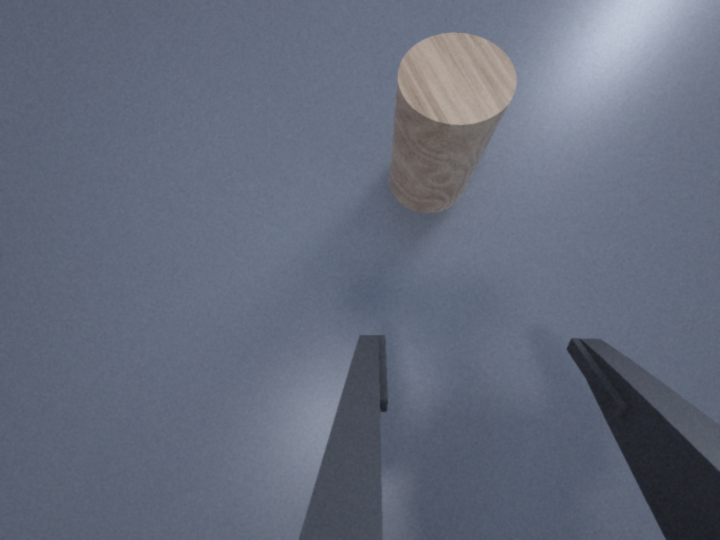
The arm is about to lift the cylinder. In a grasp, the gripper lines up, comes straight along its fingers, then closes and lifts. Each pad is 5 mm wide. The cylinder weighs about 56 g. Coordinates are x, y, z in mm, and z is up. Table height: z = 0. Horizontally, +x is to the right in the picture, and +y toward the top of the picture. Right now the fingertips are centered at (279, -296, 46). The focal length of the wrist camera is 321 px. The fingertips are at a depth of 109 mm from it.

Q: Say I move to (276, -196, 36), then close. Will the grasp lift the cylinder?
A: Yes

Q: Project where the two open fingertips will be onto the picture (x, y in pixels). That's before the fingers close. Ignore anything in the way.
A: (372, 121) and (506, 119)

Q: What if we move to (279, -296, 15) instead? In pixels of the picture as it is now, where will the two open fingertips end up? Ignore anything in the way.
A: (382, 345) and (525, 348)
